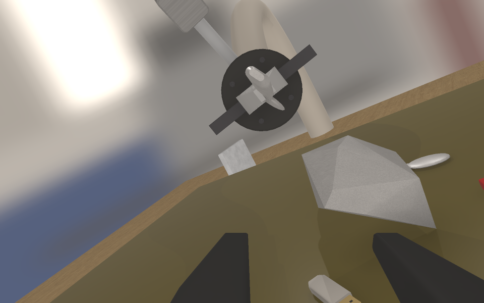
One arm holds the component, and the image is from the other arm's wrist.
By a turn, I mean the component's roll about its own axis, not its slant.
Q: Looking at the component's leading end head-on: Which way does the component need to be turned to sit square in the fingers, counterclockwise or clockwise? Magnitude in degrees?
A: 18° clockwise

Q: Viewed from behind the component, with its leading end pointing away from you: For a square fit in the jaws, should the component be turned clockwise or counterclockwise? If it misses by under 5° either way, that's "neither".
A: counterclockwise

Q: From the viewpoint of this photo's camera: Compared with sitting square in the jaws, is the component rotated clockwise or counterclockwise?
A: counterclockwise

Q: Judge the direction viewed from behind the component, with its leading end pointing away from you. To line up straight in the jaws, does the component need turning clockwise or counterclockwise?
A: counterclockwise

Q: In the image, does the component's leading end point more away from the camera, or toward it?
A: toward
